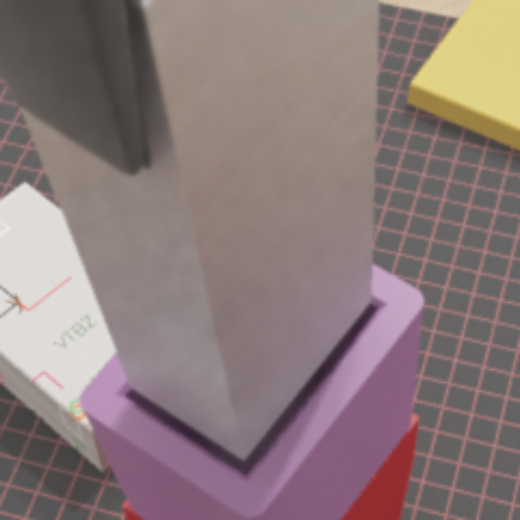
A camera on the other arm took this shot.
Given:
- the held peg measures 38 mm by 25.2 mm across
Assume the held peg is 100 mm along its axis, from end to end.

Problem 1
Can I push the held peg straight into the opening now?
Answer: Yes. It's lined up and straight, so slide it straight in.

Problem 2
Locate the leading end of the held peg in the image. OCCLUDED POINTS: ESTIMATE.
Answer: (252, 346)

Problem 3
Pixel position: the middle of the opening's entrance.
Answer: (252, 349)

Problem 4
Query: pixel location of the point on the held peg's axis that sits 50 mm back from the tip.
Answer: (221, 161)

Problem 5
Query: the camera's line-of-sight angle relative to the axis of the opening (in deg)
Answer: 30 degrees

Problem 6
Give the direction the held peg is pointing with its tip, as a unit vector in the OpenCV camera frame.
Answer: [0.07, 0.36, 0.93]

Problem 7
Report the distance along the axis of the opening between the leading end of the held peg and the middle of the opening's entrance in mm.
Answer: 1 mm

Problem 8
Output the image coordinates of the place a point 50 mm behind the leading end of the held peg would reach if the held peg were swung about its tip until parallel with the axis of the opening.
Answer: (220, 162)

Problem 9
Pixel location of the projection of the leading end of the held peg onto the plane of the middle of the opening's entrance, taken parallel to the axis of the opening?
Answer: (252, 350)
